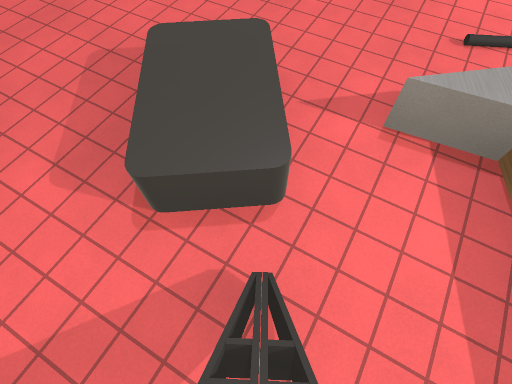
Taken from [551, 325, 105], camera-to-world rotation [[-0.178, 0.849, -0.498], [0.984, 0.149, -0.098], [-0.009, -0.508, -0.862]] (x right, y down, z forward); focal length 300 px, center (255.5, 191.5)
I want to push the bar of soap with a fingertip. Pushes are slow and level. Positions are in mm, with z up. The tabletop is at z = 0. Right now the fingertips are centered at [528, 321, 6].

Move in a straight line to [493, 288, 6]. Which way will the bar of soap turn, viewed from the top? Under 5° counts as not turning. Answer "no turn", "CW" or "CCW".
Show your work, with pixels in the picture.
The push goes from [261, 285] to [192, 179].
In the picture, it goes mostly up.
The center of mass is at [213, 106]. Projected to the push's height, it's at [215, 118].
The push's line passes left of the center of mass.
Pushing up, left of the center of mass, turns it clockwise.
Answer: CW
